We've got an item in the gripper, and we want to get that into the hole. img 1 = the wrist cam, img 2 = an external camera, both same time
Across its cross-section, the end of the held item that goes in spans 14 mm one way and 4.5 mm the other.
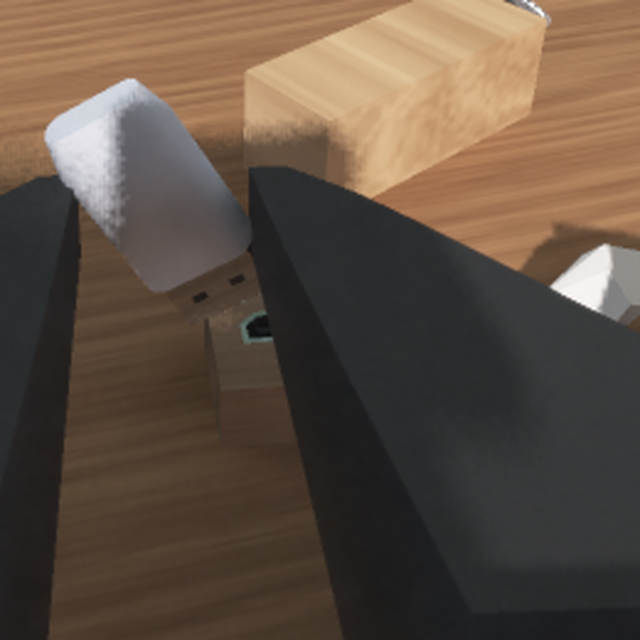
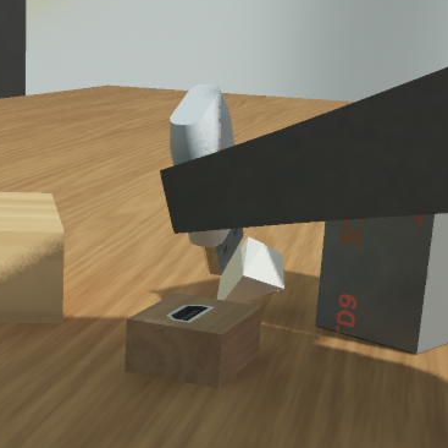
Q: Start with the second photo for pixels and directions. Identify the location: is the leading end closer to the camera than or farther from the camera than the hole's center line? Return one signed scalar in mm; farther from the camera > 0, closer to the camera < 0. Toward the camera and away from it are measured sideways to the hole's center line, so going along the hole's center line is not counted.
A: -15.0
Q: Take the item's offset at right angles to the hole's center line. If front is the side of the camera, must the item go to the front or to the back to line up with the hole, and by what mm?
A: To the back, 15.0 mm.
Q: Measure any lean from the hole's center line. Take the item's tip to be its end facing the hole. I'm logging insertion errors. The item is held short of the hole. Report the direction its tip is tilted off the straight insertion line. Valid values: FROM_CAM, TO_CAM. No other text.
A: FROM_CAM
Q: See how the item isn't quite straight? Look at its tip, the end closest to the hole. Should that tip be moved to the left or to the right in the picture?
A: Left
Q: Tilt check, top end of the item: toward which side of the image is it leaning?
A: Left
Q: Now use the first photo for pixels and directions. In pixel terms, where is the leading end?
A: (231, 297)
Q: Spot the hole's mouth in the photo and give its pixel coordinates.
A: (290, 324)
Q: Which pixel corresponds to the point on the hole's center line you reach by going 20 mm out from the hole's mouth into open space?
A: (294, 230)
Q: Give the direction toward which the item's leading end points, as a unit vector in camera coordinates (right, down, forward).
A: [0.53, 0.72, 0.44]
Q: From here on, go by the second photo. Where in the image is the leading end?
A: (223, 254)
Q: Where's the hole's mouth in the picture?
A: (188, 312)
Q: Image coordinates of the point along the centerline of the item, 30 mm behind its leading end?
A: (202, 140)
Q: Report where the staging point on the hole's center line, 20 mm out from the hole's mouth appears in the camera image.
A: (193, 230)
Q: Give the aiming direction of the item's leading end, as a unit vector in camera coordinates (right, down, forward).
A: [0.18, 0.71, 0.68]
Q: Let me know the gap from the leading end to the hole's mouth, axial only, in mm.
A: 17.8 mm
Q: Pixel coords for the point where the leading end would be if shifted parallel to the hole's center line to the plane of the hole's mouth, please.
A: (218, 331)
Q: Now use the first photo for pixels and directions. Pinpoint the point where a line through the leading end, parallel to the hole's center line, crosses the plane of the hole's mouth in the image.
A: (230, 383)
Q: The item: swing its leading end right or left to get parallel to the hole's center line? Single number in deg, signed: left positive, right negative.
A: +29.4
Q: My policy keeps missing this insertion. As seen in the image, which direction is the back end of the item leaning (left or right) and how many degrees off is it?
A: Left, 29.4 degrees
